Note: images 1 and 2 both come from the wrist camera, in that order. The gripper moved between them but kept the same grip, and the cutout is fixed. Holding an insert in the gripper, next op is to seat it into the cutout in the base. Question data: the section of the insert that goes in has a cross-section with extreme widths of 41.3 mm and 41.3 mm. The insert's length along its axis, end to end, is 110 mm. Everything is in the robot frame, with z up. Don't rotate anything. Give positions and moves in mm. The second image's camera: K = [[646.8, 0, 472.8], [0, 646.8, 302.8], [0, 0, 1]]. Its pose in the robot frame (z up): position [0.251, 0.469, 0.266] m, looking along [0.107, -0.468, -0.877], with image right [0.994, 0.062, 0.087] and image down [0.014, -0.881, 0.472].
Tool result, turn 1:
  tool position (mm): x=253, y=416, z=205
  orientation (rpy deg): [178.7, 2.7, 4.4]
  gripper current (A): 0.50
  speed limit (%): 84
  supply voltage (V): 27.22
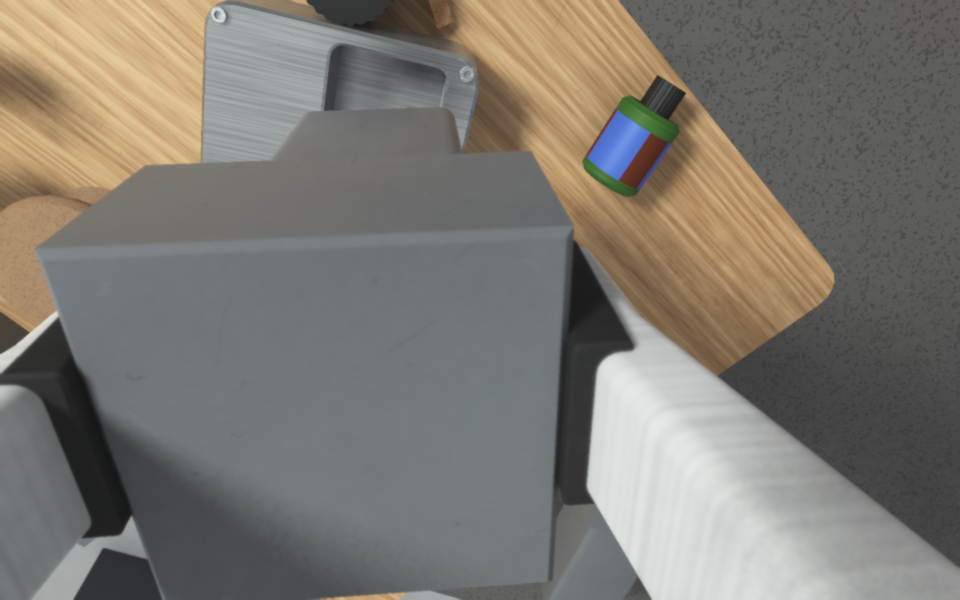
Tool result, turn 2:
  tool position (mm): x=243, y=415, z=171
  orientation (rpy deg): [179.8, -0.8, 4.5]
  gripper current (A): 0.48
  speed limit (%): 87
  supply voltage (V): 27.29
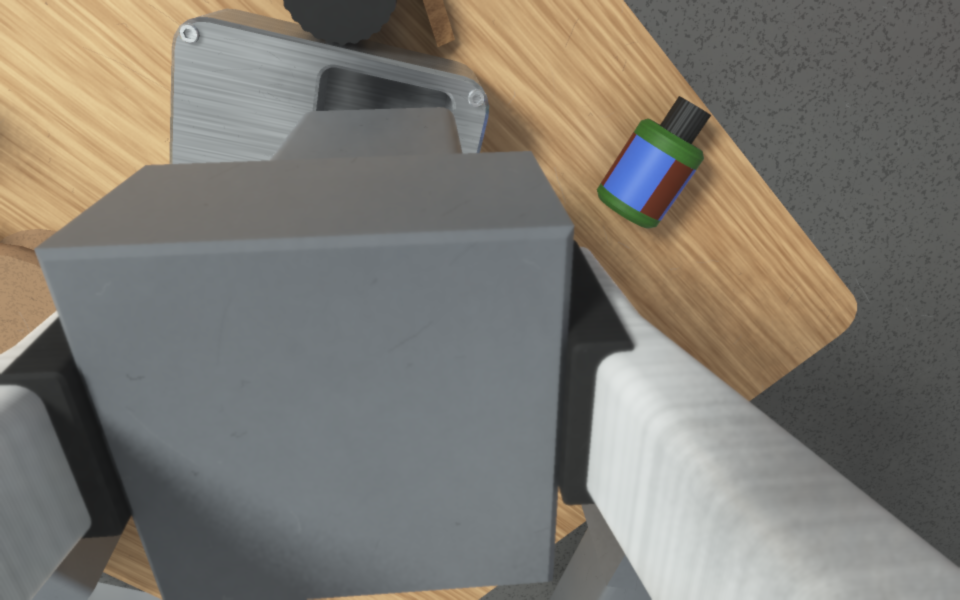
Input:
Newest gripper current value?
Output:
0.48 A

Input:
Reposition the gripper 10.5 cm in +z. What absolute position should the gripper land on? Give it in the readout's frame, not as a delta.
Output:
x=243, y=415, z=276

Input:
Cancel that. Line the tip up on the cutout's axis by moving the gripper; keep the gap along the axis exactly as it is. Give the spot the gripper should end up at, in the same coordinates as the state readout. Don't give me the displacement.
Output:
x=240, y=416, z=171

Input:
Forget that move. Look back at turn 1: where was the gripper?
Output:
x=253, y=416, z=205
